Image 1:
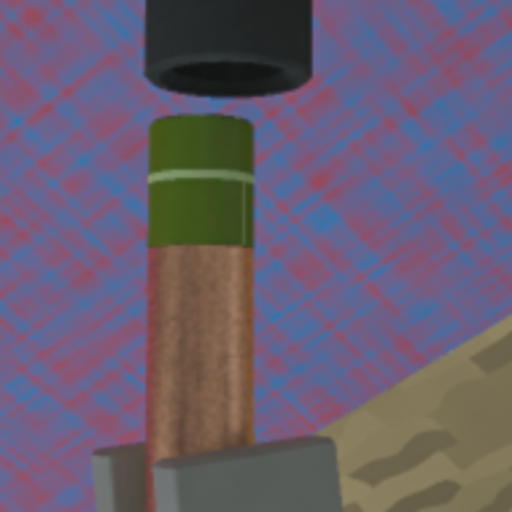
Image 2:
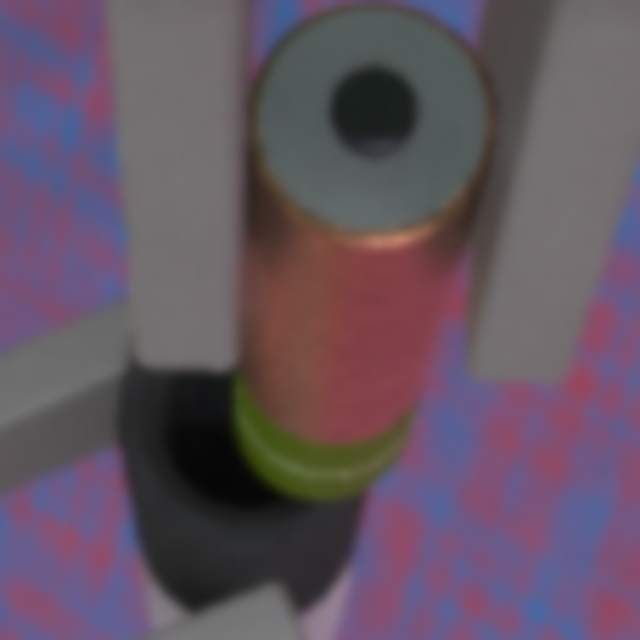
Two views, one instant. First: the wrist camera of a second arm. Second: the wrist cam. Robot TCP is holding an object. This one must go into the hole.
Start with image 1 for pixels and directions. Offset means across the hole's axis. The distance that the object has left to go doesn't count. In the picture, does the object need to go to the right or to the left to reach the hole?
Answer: It needs to go to the right.

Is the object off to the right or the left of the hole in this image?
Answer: The left

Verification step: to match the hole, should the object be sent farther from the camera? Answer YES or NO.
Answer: NO
